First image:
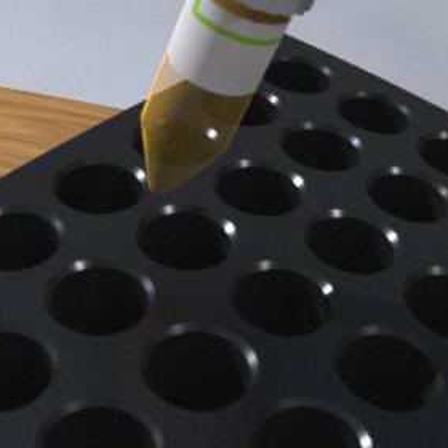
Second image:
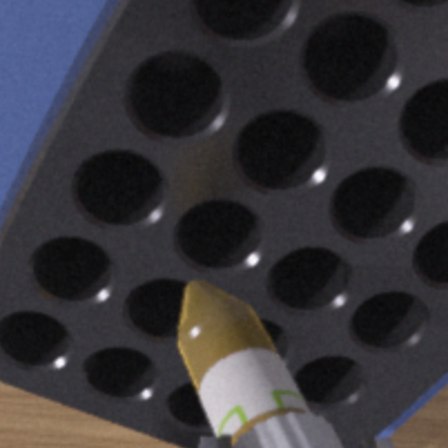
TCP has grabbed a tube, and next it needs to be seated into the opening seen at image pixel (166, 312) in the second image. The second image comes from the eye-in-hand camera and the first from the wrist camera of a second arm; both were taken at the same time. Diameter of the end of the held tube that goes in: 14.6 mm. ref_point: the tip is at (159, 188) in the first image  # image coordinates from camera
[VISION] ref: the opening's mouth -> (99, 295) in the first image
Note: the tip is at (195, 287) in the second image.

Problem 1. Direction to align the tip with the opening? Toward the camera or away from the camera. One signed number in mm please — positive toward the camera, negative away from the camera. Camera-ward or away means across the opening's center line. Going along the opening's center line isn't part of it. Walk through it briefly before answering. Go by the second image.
The second image: tip at (195, 287), opening at (166, 312)
The first image: tip at (159, 188), opening at (99, 295)
Let g be the gap along the axis, d the offset away from the second image's camera, and s the offset to the right in the second image
s ≈ 5.9 mm
In the second image it looks -4.8 mm out along the axis: 0.65 g + 0.76 d - 0.02 s = -4.8
In the first image it looks 18.3 mm out along the axis: 0.72 g - 0.67 d - 0.19 s = 18.3
Solving: g = 11.8 mm, d = -16.3 mm
=> -16.3

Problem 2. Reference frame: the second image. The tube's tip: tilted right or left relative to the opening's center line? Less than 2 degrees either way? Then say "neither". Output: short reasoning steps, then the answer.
Tip at (195, 287)
30 mm back along its center line: (251, 399)
If it were straight, that would be at (198, 405)
The difference has a component of 52.7 px right
At about 6.3 px/mm, that's 52.7 / 6.3 = 8.4 mm
Its tail end leans asin(8.4 / 30) = 16° that way, so its tip points left
=> left

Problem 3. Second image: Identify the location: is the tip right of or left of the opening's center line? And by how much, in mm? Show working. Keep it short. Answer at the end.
Tip at (195, 287), opening at (166, 312)
Gap along the axis ≈ 11.9 mm
Pushed straight in, it lands at (194, 250)
Its miss has a component of 28.7 px right
Scale that way ≈ 4.87 px/mm
Offset = 28.7 / 4.87 = 5.9 mm
=> right, 5.9 mm
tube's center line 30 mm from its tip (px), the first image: (222, 45)
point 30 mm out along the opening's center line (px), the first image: (98, 146)
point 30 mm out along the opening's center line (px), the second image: (164, 417)
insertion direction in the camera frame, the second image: [0.00, -0.74, 0.67]
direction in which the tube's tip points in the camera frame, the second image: [-0.28, -0.71, 0.65]
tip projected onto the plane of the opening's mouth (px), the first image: (156, 241)

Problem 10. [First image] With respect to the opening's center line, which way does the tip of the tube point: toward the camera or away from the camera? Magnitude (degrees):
away, 4 degrees

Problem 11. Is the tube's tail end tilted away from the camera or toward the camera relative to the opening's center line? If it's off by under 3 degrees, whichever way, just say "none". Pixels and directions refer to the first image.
toward

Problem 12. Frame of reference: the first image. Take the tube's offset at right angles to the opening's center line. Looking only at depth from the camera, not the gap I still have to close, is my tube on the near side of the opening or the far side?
It's on the far side.

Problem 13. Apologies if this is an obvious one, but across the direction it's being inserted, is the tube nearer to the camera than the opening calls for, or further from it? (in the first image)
further
